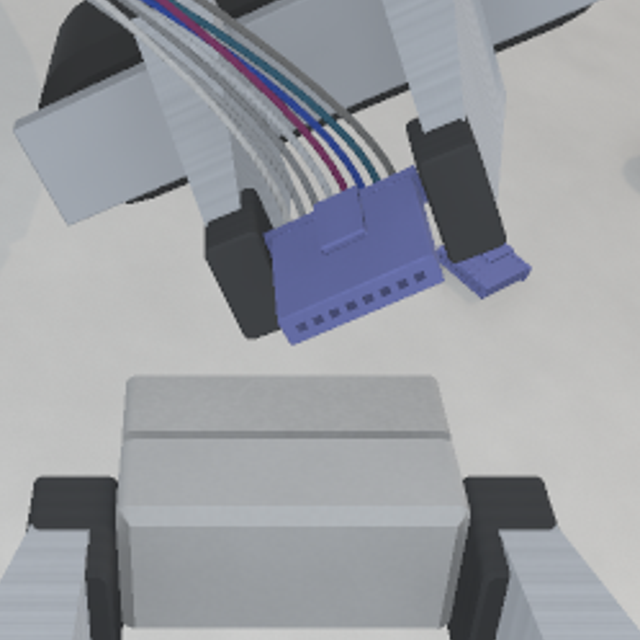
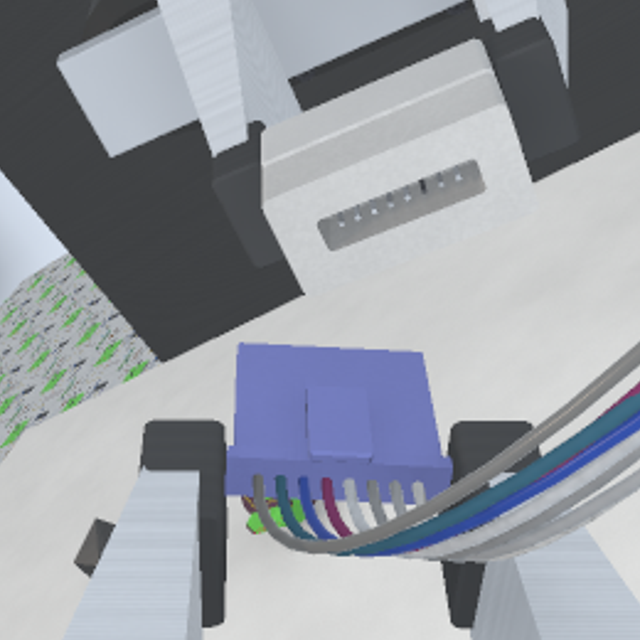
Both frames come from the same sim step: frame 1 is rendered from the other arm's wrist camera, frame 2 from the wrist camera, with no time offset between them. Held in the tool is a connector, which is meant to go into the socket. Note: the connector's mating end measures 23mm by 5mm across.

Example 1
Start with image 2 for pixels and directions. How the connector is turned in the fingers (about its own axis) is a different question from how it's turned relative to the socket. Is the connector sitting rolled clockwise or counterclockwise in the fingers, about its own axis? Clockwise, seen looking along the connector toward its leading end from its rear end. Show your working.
Across its leading end, its midline runs from (236, 358) to (420, 367)
Square in the fingers, that would run from (236, 362) to (421, 363)
So it's rolled about 3° clockwise
=> Clockwise

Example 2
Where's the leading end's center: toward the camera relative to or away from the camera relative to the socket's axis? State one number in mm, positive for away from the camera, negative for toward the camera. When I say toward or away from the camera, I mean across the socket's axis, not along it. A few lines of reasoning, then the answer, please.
Image 2: leading end at (328, 362), socket at (400, 206)
Image 1: leading end at (359, 302), socket at (279, 437)
Let g be the gap along the axis, d the offset away from image 2's camera, and s the offset to the right in image 2
s ≈ -12.2 mm
In image 2 it looks 16.6 mm out along the axis: 0.5 g + 0.87 d + 0.06 s = 16.6
In image 1 it looks 17.5 mm out along the axis: 0.61 g - 0.78 d - 0.11 s = 17.5
Solving: g = 30.0 mm, d = 2.7 mm
=> 2.7

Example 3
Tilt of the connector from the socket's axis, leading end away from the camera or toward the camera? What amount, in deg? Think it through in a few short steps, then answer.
If it were straight, the connector would be seen about 37° from end-on
It's seen about 34° from end-on
Its rear end leans 37 - 34 = 3° toward the camera, so its leading end points away from the camera
=> Away, 3°

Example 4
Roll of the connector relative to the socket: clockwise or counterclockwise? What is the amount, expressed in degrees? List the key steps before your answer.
Across its leading end, its midline runs from (236, 358) to (420, 367)
Matched to the socket, that would run from (244, 393) to (416, 330)
So it's rolled about 28° clockwise
=> Clockwise, 28°

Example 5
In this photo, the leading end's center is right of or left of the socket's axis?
Left

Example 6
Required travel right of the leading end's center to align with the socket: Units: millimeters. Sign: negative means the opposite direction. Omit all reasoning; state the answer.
12.2

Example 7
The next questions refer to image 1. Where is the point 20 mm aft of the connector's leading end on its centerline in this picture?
(346, 226)

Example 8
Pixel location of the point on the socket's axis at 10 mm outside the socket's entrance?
(275, 388)

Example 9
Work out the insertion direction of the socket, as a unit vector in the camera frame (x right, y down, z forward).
[0.00, 0.66, -0.75]

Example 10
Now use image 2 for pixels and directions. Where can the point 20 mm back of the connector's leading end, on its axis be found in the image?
(336, 463)

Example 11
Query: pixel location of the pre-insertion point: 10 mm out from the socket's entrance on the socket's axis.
(407, 243)

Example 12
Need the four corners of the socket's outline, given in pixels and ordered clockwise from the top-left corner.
(315, 221), (475, 157), (487, 191), (329, 253)

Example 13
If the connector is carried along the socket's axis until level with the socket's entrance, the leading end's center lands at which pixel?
(317, 238)

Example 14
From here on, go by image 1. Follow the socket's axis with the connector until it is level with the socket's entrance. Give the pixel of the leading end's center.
(384, 436)
